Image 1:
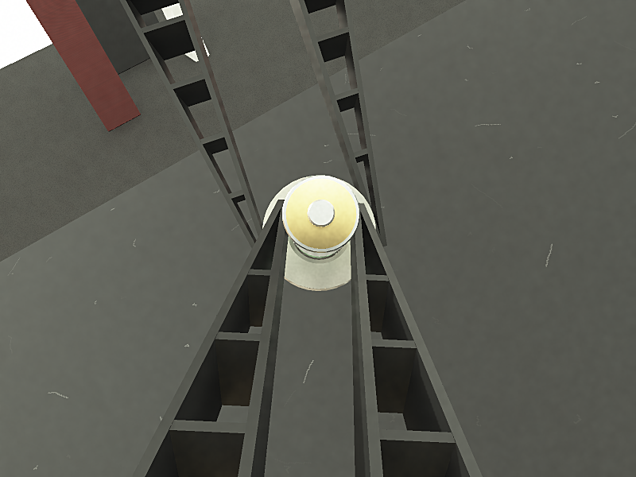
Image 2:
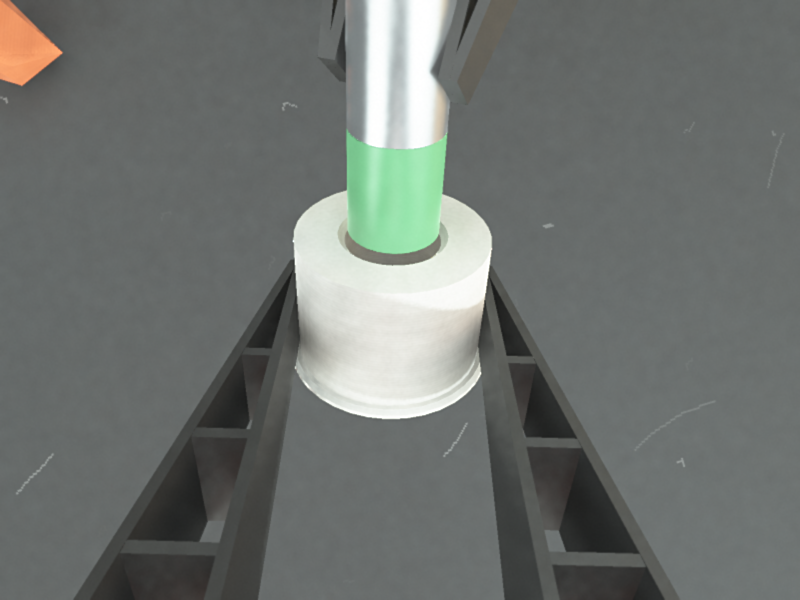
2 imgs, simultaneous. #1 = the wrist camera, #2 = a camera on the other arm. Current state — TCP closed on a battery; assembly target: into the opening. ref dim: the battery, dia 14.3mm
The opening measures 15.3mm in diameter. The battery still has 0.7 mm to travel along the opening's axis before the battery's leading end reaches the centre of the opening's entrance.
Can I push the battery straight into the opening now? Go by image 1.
Yes. It's lined up and straight, so push it straight in.
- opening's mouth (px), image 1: (319, 231)
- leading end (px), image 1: (319, 231)
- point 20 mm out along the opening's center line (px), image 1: (319, 226)
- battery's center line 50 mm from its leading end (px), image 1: (321, 213)
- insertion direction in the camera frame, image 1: [0.00, 0.06, 1.00]
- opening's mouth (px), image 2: (393, 233)
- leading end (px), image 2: (393, 229)
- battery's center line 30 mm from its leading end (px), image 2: (400, 34)
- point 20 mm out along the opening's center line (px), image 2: (397, 112)
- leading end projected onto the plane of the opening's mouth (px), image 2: (393, 233)
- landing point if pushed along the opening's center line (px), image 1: (319, 231)
